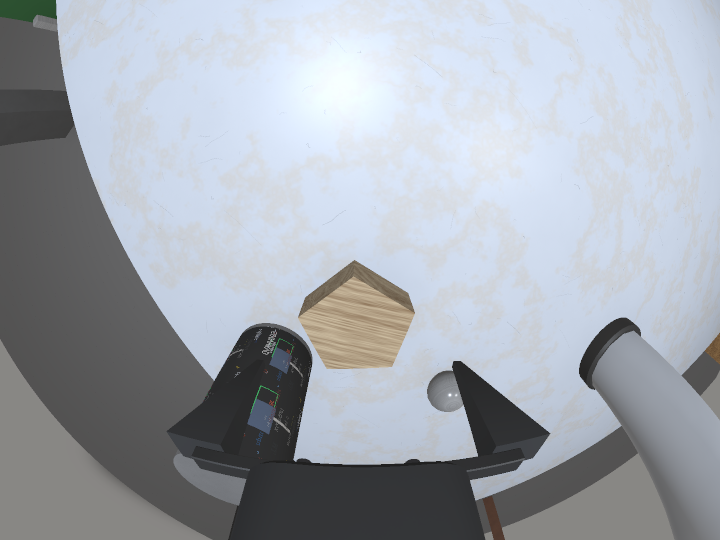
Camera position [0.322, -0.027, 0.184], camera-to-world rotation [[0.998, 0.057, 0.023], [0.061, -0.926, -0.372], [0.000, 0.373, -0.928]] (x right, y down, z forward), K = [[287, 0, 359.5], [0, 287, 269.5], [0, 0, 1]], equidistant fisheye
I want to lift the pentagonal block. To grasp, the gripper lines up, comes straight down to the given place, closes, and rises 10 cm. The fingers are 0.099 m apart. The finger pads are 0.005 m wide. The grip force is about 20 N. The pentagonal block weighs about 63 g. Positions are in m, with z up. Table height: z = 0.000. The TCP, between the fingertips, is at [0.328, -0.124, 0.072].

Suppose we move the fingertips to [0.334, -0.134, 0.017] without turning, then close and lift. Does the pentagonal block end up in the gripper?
Yes.

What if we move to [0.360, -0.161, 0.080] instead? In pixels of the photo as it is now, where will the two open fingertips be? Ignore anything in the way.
[323, 424] and [488, 415]

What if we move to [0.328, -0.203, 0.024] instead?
[292, 397] and [414, 399]

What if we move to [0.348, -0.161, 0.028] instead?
[314, 364] and [450, 362]

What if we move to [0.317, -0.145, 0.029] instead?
[270, 344] and [414, 346]
